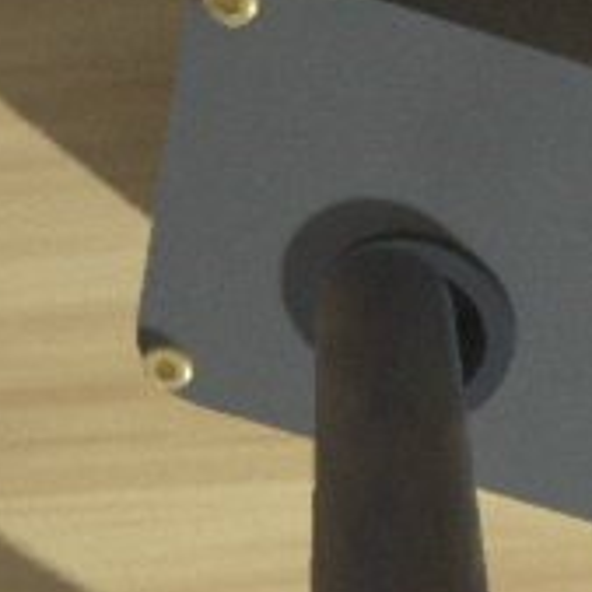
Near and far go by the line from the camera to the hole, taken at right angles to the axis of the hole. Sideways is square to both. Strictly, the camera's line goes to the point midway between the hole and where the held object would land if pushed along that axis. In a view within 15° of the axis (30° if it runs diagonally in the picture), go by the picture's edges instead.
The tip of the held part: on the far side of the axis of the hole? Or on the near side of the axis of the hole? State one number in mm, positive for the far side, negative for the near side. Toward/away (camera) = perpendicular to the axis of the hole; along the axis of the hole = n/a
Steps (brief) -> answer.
Tip at (385, 312), hole at (412, 334)
Gap along the axis ≈ 21.5 mm
Pushed straight in, it lands at (418, 239)
Its miss has a component of 89.1 px to the near side
Scale that way ≈ 6.48 px/mm
Offset = 89.1 / 6.48 = 13.7 mm
Final answer: -13.7
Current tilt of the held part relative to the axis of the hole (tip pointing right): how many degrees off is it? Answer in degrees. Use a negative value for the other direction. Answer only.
-9
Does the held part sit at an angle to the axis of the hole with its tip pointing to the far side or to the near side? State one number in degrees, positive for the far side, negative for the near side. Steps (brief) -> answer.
Tip at (385, 312)
50 mm back along its center line: (393, 459)
If it were straight, that would be at (291, 518)
The difference has a component of 85.8 px to the near side
At about 7.6 px/mm, that's 85.8 / 7.6 = 11.3 mm
Its tail end leans asin(11.3 / 50) = 13° that way, so its tip points to the far side
Final answer: 13
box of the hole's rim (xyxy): [337, 265, 486, 400]
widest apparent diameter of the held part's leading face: 135 px
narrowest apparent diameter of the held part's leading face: 127 px
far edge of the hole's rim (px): (385, 393)
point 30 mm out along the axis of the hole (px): (365, 442)
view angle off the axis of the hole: 30 degrees
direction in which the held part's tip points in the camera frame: [-0.14, -0.46, 0.88]
